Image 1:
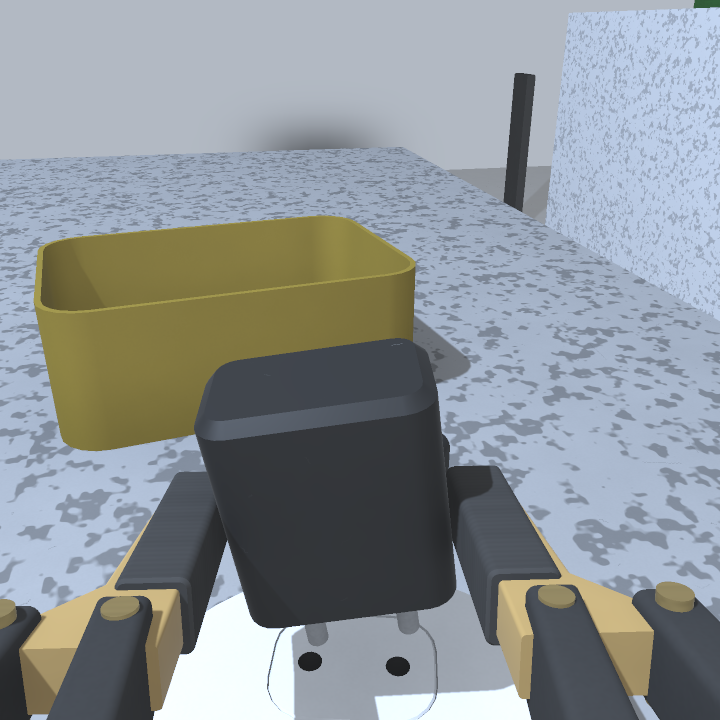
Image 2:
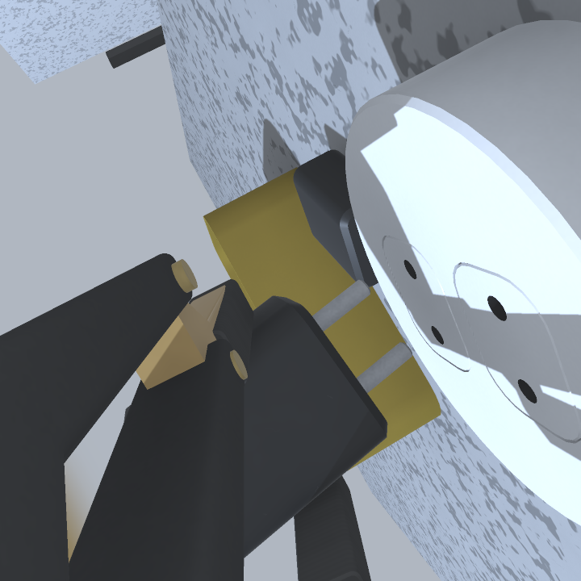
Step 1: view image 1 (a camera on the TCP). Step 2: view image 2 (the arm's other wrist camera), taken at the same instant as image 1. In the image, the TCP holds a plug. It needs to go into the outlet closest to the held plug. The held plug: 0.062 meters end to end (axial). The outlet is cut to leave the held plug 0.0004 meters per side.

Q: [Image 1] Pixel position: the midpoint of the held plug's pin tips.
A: [363, 633]
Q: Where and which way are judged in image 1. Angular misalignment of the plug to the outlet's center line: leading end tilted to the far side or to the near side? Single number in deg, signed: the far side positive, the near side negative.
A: 4
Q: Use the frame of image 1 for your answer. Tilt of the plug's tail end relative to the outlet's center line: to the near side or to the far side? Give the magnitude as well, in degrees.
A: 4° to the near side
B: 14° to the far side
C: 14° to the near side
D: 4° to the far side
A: A
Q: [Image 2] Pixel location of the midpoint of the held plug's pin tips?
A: [386, 317]
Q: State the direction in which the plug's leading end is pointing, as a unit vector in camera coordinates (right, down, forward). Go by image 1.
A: [0.14, 0.87, 0.48]
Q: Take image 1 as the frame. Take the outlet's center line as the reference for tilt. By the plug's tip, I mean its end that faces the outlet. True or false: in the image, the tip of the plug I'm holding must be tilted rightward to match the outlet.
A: False
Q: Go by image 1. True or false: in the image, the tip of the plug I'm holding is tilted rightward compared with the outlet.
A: True
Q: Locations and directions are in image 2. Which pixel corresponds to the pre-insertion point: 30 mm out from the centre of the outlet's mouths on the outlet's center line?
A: [317, 364]
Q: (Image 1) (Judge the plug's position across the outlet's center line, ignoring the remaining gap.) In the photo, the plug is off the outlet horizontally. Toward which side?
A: The right side
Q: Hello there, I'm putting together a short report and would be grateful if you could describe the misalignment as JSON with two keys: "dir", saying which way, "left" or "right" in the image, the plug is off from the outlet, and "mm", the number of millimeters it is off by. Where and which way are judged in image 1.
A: {"dir": "right", "mm": 2}
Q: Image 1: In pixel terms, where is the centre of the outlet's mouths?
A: [353, 663]
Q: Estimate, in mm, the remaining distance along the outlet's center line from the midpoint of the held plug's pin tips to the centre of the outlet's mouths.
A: 10 mm
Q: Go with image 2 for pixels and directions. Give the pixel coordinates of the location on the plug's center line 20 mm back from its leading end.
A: [321, 370]
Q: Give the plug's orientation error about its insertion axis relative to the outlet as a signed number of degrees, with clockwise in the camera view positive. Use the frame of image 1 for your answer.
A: -6°
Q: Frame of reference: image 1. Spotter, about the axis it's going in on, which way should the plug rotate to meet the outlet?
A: Clockwise
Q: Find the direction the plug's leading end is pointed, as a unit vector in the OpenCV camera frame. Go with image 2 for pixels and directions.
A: [0.78, -0.60, 0.15]
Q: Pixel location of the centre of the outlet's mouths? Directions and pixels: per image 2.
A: [424, 303]
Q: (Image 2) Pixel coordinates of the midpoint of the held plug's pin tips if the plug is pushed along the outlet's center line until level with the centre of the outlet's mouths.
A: [423, 296]
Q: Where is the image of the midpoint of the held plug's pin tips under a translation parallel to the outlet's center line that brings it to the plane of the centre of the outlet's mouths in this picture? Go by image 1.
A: [363, 669]
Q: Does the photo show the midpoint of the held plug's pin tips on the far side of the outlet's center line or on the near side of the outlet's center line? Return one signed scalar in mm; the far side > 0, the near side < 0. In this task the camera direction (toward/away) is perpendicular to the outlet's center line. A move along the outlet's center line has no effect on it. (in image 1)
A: -1
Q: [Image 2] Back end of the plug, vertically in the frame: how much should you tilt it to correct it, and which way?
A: 9°, up
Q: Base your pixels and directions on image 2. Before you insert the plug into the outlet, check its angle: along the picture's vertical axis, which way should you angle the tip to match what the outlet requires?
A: Down
